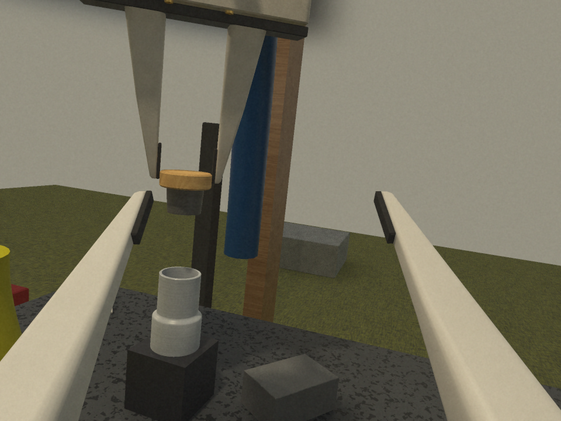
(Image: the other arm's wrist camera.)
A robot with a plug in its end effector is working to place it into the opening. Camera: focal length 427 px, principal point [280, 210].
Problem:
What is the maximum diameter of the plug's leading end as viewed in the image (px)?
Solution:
34 px
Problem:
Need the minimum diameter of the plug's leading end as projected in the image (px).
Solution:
6 px
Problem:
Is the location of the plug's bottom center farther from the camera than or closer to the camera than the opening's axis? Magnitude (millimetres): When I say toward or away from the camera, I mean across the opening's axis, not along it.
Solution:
farther, 5.9 mm
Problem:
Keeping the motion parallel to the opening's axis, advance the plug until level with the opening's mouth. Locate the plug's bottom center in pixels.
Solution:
[179, 269]
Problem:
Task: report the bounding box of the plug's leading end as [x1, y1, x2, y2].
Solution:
[167, 209, 200, 215]
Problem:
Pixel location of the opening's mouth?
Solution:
[180, 272]
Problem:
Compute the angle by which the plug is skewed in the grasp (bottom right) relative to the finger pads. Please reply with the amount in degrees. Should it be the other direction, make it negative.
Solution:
1
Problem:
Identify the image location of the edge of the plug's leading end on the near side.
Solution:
[183, 215]
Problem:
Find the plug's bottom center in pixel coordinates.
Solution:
[184, 212]
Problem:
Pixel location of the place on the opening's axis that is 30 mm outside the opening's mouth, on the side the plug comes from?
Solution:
[183, 228]
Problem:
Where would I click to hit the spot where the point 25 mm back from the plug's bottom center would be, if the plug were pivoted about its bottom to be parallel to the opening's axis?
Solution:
[186, 174]
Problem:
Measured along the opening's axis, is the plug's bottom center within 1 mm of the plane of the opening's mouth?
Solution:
no
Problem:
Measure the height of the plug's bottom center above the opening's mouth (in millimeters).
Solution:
40.1 mm
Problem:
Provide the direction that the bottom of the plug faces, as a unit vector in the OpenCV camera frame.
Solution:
[-0.09, 0.98, 0.16]
